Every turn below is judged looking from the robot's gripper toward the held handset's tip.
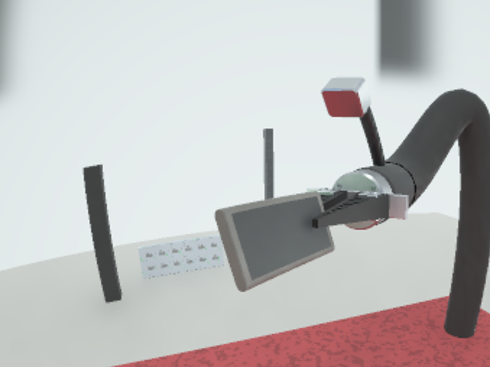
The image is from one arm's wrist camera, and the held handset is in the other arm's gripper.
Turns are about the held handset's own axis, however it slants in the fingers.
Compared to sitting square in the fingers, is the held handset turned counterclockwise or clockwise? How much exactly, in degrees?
19 degrees clockwise

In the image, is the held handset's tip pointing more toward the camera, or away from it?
toward
